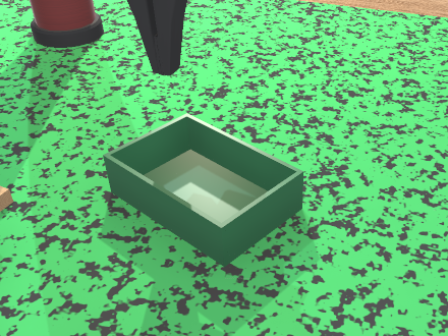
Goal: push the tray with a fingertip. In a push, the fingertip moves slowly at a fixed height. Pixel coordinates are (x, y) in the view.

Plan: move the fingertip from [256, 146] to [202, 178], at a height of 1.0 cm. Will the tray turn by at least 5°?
Yes
